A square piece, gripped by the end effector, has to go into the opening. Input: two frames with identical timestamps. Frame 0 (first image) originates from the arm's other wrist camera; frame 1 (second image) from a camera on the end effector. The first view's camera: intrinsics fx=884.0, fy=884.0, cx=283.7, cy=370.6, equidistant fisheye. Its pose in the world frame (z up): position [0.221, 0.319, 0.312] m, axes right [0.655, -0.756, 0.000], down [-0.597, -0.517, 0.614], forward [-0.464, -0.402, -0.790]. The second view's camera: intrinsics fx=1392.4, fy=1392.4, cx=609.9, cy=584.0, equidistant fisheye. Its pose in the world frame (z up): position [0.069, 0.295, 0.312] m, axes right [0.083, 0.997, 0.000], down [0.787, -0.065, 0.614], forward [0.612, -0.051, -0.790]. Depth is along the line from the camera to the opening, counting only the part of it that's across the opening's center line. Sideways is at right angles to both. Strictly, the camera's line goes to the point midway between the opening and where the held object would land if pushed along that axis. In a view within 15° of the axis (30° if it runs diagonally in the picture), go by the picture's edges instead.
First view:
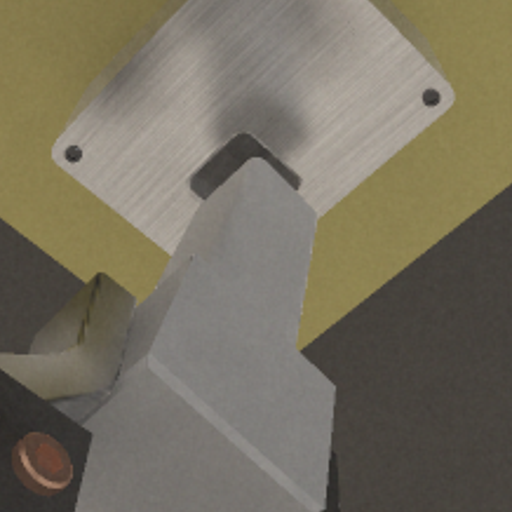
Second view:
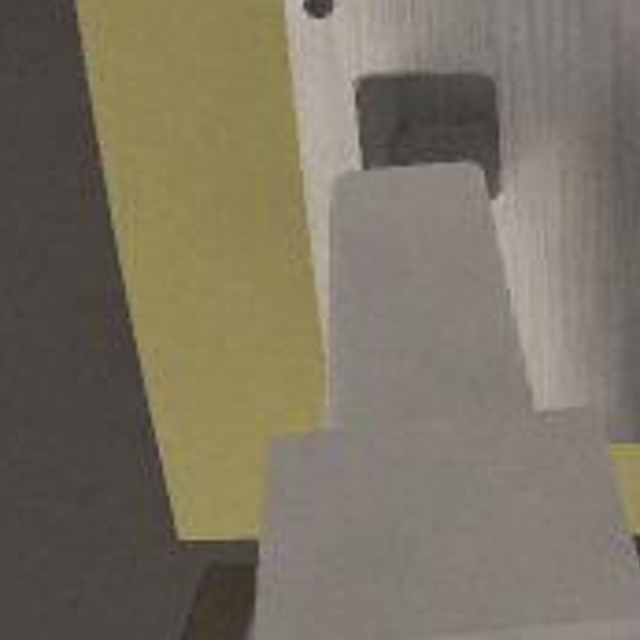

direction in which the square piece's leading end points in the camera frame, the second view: [-0.16, -0.62, 0.76]
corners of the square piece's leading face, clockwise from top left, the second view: (329, 173), (484, 159), (490, 296), (343, 309)
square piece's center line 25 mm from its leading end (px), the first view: (241, 257)
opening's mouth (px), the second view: (428, 142)
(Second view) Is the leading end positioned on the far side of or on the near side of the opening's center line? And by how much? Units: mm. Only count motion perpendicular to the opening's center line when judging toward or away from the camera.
5.1 mm to the far side
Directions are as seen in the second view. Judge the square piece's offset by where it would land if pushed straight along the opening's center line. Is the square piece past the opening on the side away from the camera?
Yes
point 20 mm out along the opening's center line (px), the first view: (241, 222)
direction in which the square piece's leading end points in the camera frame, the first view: [0.09, -0.50, 0.86]
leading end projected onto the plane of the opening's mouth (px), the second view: (430, 175)
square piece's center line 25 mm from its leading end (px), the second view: (419, 317)
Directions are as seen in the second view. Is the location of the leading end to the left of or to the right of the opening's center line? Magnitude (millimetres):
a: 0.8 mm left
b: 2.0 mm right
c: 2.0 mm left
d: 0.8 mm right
b
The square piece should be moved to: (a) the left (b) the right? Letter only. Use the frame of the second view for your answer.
a
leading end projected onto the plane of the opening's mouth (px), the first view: (259, 171)
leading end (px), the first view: (256, 215)
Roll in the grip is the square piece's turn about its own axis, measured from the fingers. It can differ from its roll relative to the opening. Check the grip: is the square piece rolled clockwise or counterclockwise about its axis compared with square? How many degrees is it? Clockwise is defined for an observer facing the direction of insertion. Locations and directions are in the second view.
0°
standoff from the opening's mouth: 23.9 mm
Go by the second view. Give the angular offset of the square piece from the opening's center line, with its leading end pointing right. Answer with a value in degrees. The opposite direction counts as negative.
-9
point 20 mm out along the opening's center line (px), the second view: (411, 189)
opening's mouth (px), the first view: (244, 185)
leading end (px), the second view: (411, 235)
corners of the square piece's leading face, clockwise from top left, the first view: (191, 212), (257, 152), (322, 218), (256, 275)
